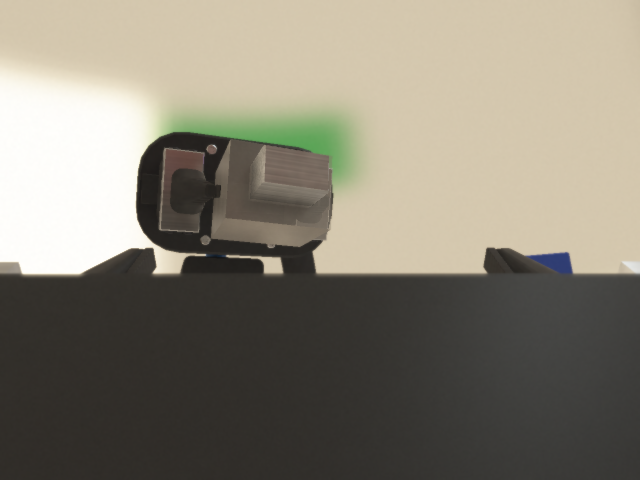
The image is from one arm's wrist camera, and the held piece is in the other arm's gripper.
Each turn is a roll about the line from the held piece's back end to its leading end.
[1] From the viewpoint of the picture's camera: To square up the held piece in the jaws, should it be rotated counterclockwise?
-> yes

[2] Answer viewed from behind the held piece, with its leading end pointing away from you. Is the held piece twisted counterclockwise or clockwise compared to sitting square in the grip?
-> counterclockwise
